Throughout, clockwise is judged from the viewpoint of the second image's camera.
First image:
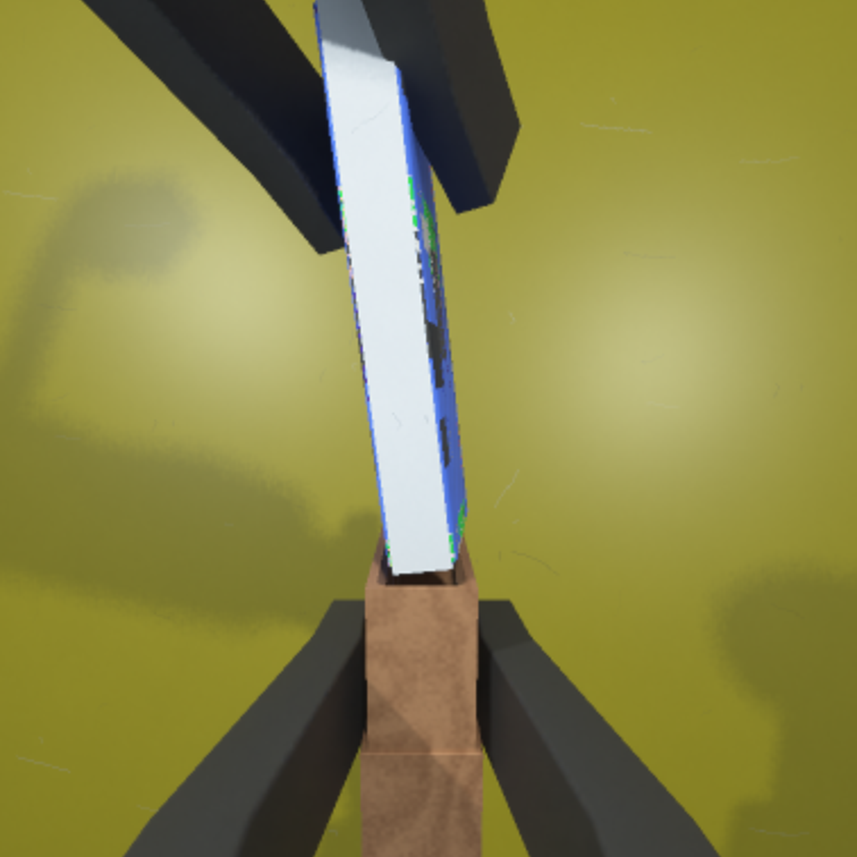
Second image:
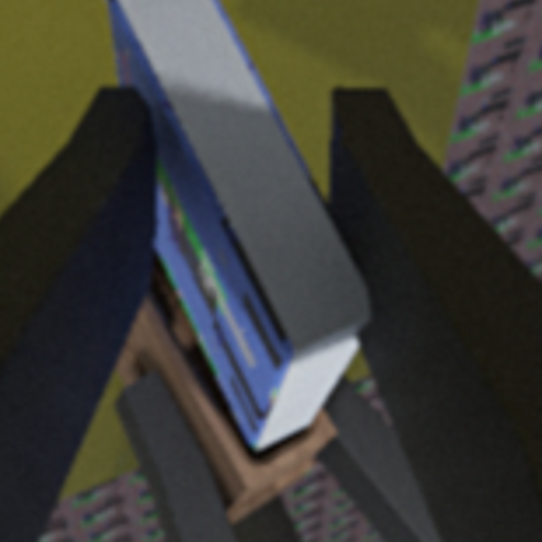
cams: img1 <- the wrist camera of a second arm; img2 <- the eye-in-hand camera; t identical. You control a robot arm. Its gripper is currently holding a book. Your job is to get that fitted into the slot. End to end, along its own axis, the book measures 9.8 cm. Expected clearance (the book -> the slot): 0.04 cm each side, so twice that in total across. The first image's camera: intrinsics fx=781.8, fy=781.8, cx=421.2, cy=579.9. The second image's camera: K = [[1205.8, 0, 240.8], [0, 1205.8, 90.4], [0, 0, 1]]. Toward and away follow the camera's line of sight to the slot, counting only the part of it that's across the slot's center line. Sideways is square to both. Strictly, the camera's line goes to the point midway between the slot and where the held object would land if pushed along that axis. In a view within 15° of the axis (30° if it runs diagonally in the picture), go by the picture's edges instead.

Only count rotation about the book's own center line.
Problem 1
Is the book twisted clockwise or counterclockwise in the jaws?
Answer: counterclockwise
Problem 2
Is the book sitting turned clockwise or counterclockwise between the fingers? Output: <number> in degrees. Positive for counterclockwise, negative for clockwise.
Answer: 26.4
